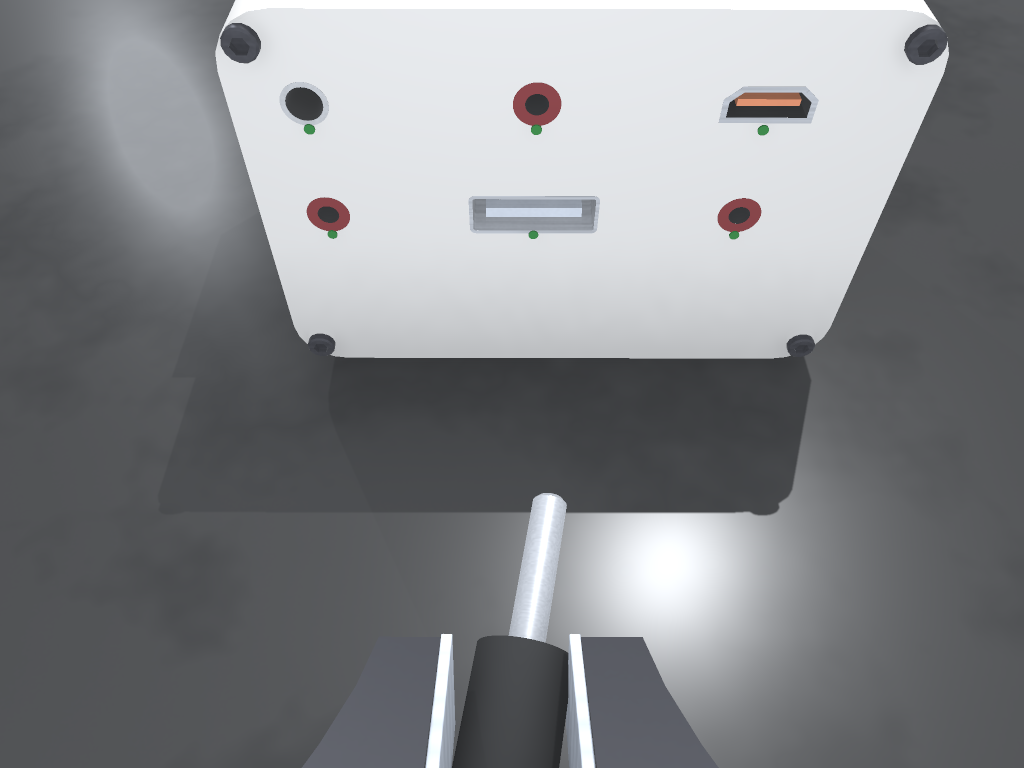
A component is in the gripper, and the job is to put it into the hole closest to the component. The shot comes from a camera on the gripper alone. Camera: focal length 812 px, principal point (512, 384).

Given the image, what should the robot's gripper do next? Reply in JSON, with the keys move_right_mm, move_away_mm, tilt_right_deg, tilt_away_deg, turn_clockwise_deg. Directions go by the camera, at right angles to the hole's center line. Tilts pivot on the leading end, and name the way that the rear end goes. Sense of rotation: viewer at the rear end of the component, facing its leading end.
{"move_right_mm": -0.1, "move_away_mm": -2.4, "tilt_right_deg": 10, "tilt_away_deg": -6, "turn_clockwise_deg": 0}
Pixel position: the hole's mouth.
(537, 104)
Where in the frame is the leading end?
(550, 498)
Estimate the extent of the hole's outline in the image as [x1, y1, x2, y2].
[525, 93, 549, 115]
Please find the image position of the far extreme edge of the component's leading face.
(550, 503)
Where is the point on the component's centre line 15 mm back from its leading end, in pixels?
(529, 623)
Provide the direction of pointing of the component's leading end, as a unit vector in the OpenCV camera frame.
[0.18, -0.83, 0.54]
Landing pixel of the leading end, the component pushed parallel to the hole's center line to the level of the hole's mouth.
(537, 116)
